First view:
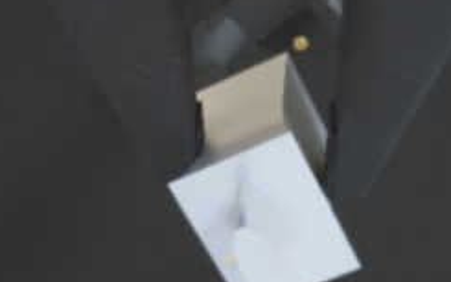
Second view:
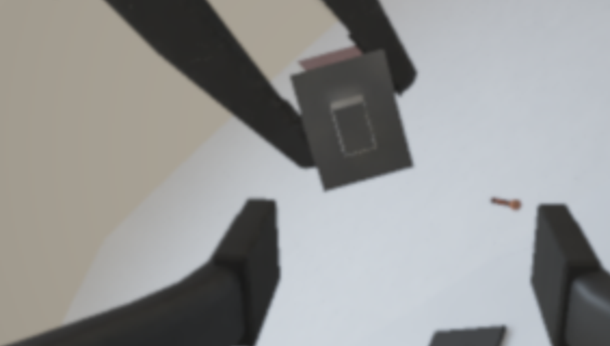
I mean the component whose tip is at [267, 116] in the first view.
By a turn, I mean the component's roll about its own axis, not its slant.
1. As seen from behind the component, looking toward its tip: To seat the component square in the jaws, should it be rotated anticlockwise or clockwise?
clockwise
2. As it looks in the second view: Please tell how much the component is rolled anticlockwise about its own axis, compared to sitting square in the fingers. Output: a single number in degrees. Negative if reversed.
-25.7
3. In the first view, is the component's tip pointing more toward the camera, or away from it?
away
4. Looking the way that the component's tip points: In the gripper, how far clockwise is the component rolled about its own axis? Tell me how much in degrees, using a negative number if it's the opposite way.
-25.7
